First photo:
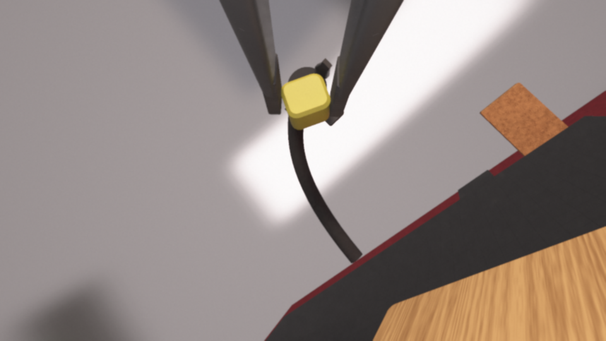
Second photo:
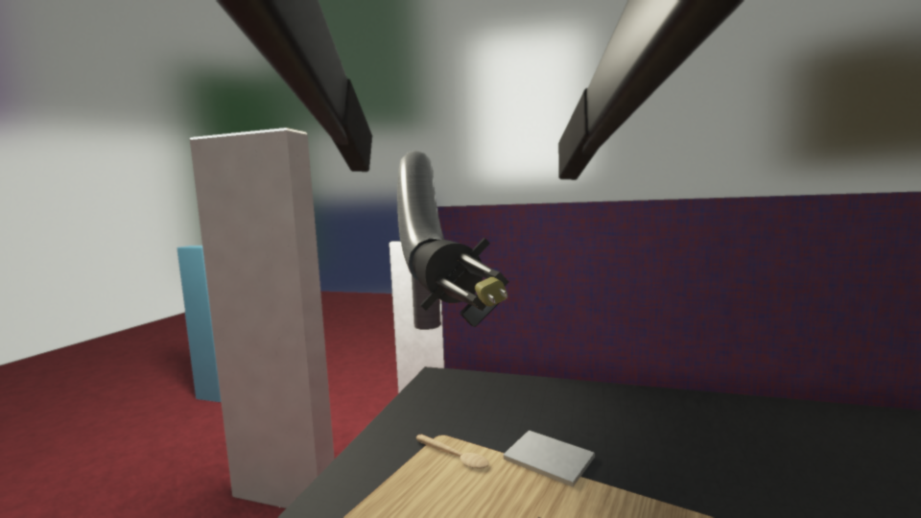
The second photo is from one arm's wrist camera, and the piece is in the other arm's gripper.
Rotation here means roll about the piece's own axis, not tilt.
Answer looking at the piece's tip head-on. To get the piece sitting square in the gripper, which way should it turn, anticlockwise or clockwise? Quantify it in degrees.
anticlockwise, 21 degrees
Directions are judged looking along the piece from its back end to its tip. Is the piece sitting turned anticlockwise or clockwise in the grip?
anticlockwise
